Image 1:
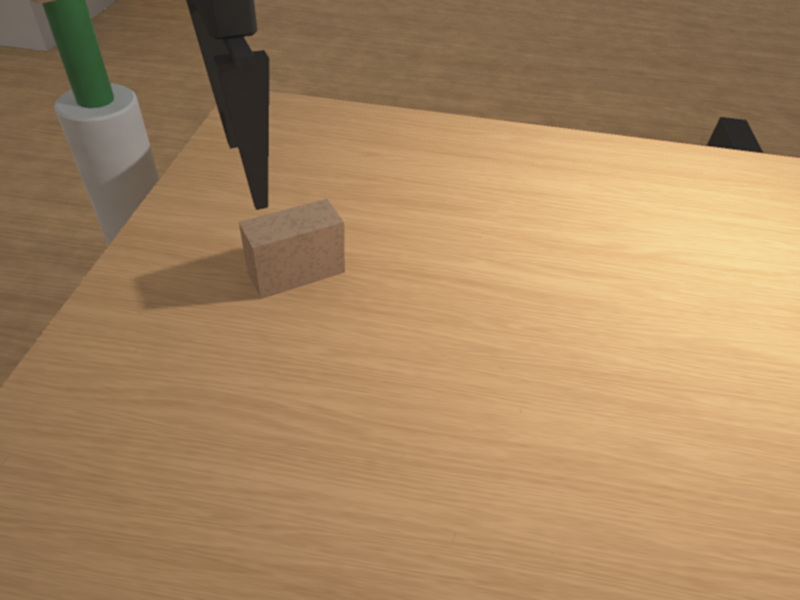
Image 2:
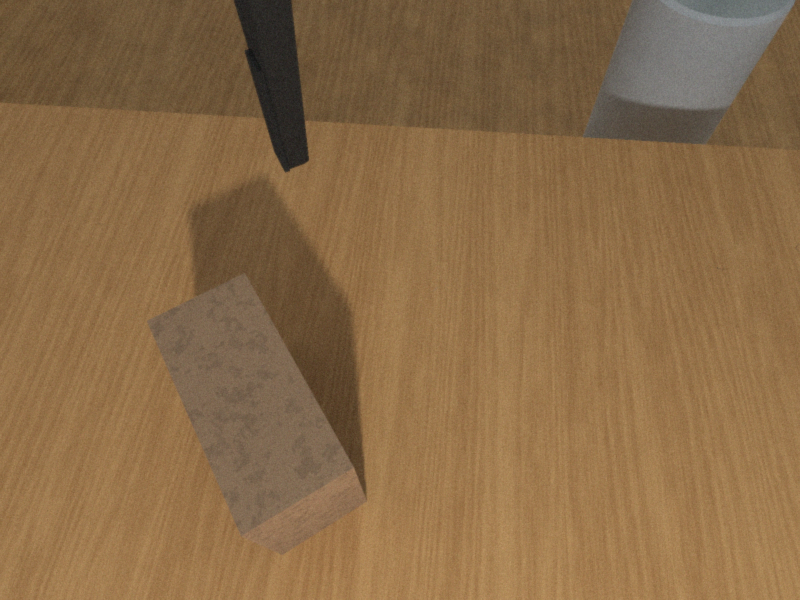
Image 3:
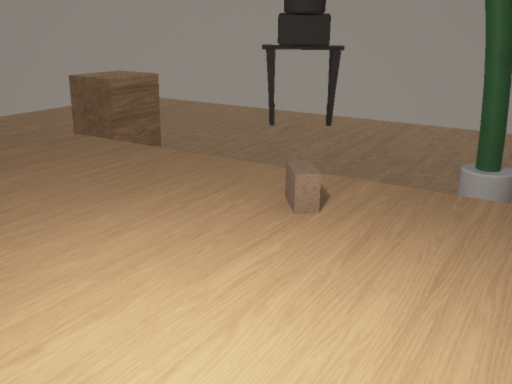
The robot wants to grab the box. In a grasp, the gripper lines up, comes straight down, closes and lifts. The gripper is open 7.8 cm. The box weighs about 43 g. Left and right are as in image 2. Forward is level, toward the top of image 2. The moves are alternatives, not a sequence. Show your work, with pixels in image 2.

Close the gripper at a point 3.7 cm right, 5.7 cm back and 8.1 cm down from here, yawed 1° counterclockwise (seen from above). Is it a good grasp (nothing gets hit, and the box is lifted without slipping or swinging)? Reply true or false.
Open fingertips: (199, 561) and (414, 446)
Their height above the table: 3.3 cm
Way in: clear.
The fingers overlap it by 2.5 cm from their tips.
Width at the pads: 3.6 cm
Once gripped, the pads press on it head-on.
Weight: about 43 g
Center of mass: (263, 417), 3.8 cm horizontally from the middle of where it's gripped
The pads can hold that.
Answer: true

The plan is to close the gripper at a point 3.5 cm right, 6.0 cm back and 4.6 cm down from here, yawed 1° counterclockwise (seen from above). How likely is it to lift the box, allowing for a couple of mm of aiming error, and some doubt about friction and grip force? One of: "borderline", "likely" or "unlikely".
Open fingertips: (146, 561) and (408, 424)
Their height above the table: 6.9 cm
Way in: clear.
Between the pads: nothing. They close 1.0 cm short of it.
Answer: unlikely

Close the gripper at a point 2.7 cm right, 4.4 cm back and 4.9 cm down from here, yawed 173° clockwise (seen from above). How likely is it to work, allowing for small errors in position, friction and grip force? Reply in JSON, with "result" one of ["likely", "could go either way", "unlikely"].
Open fingertips: (139, 514) and (375, 367)
Their height above the table: 6.5 cm
Way in: clear.
Between the pads: nothing. They close 0.6 cm short of it.
Answer: {"result": "unlikely"}

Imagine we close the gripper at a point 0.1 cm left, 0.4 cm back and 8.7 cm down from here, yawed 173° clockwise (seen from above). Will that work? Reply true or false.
Open fingertips: (131, 414) and (315, 309)
Their height above the table: 2.8 cm
Way in: clear.
The fingers overlap it by 3.1 cm from their tips.
Width at the pads: 3.6 cm
Once gripped, the pads press on it head-on.
Weight: about 43 g
Center of mass: (263, 417), 2.9 cm horizontally from the middle of where it's gripped
The pads can hold that.
Answer: true

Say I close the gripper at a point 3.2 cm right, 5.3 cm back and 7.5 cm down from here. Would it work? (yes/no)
Open fingertips: (177, 542) and (400, 432)
Their height above the table: 4.0 cm
Way in: clear.
The fingers overlap it by 1.9 cm from their tips.
Width at the pads: 3.6 cm
Once gripped, the pads press on it about 5° from head-on.
Weight: about 43 g
Center of mass: (263, 417), 3.0 cm horizontally from the middle of where it's gripped
The pads can hold that.
Answer: yes

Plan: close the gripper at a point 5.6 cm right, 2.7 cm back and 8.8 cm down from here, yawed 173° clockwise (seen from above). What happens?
Open fingertips: (277, 480) and (456, 364)
Their height above the table: 2.7 cm
Way in: a finger hits the box at (246, 450).
Answer: A finger hits the box on the way in.

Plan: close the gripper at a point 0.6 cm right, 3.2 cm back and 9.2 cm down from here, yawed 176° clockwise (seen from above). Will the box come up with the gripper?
Open fingertips: (136, 491) and (331, 385)
Their height above the table: 2.2 cm
Way in: clear.
The fingers overlap it by 3.7 cm from their tips.
Width at the pads: 3.6 cm
Once gripped, the pads press on it head-on.
Weight: about 43 g
Center of mass: (263, 417), 0.1 cm horizontally from the middle of where it's gripped
The pads can hold that.
Answer: Yes.
